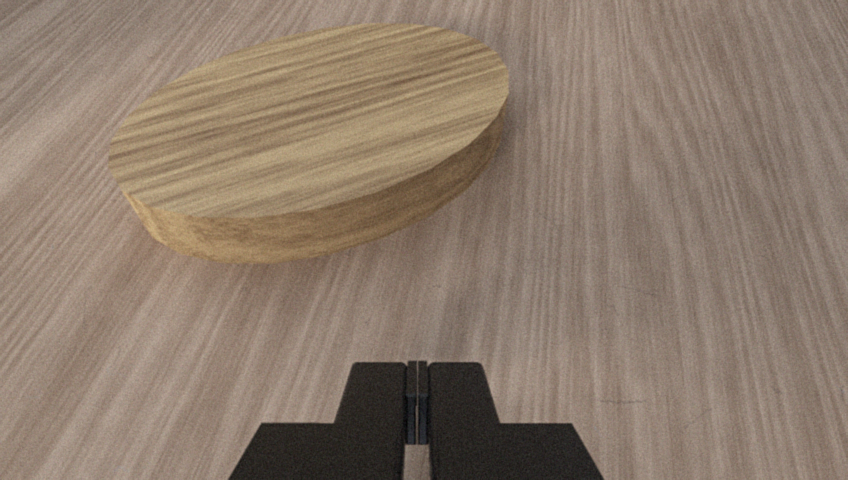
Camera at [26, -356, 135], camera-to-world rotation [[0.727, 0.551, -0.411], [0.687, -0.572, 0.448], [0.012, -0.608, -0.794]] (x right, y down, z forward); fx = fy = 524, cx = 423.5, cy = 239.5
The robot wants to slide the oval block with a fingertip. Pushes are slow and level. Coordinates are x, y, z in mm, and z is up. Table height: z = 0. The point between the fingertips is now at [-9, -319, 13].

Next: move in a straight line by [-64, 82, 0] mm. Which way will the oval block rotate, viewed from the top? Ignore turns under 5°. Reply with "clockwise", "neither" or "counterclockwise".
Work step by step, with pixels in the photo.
The push goes from [417, 382] to [446, 108].
In the photo, it goes mostly up.
The center of mass is at [328, 129]. Projected to the push's height, it's at [327, 125].
The push's line passes right of the center of mass.
Pushing up, right of the center of mass, turns it counterclockwise.
Answer: counterclockwise
